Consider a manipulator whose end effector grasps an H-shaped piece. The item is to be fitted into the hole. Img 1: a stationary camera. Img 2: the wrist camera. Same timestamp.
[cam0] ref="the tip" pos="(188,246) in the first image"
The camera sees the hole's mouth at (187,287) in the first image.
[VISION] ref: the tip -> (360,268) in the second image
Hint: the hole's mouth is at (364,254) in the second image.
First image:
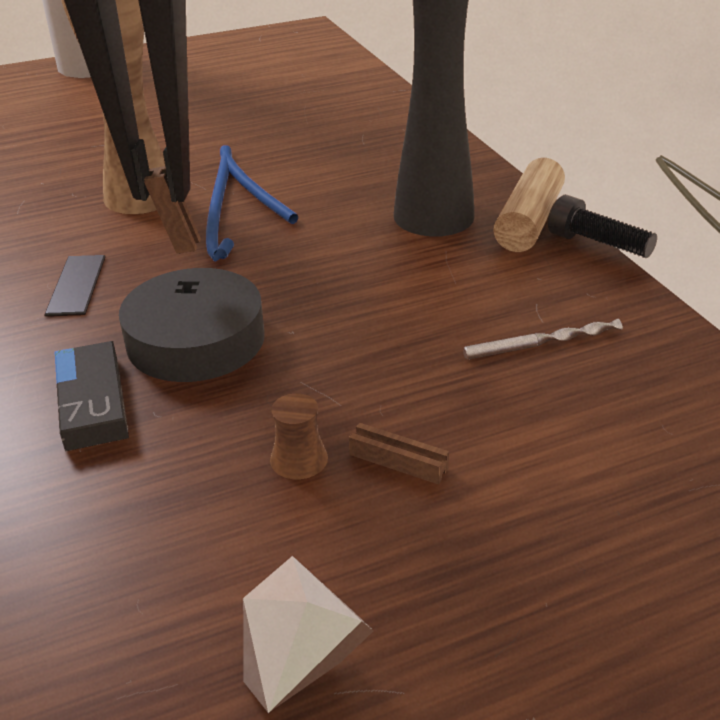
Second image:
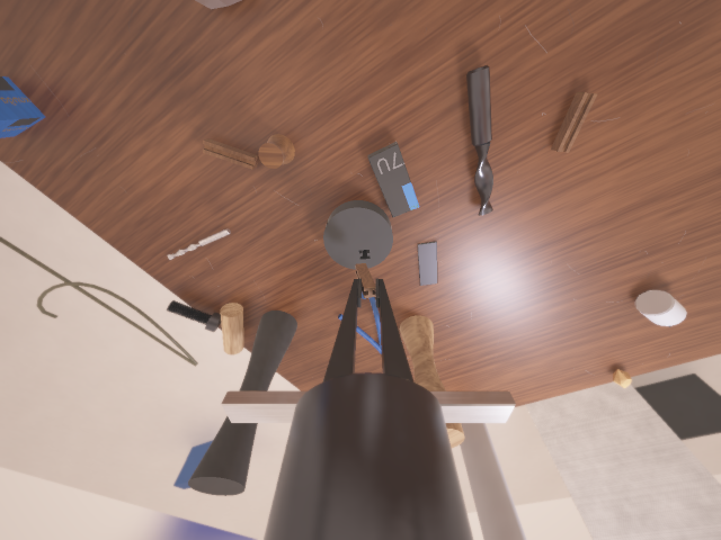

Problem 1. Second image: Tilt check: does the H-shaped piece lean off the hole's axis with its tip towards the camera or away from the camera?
Away
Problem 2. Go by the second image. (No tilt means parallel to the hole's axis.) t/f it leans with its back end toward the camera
true
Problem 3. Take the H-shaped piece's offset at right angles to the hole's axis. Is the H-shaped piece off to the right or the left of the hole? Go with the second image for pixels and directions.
It's off to the left.
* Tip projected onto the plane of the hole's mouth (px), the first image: (195,286)
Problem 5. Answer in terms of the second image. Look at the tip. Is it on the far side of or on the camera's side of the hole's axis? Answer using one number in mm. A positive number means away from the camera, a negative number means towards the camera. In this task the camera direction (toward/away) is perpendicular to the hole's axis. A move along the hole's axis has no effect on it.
1.1
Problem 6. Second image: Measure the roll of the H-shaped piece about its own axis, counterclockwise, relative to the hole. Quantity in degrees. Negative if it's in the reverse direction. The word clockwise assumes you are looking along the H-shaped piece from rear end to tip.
-5
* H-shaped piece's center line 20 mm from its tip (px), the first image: (169,202)
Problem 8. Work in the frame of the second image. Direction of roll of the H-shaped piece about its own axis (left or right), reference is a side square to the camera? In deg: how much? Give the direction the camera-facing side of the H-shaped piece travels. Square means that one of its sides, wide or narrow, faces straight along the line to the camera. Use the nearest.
Can't tell exactly from this view: probably between 2° left and 29° right. I'd look again from closer, or from another side.
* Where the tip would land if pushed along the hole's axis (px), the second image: (361,255)
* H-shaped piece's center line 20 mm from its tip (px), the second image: (366,282)
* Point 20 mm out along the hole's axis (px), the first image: (180,243)
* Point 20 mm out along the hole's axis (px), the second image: (364,268)
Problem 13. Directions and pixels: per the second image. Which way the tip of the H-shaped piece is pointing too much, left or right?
It points too much to the left.
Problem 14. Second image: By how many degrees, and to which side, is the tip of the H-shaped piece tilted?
12° to the left
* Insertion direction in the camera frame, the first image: [0.02, 0.79, 0.61]
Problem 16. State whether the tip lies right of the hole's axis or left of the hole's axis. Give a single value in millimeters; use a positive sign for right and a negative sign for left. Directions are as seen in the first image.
3.1
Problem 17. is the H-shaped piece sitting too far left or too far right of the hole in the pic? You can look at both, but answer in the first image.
too far right
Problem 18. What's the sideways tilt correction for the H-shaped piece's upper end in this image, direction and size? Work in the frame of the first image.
Right, 13°
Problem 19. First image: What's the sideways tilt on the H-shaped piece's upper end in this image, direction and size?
Left, 13°
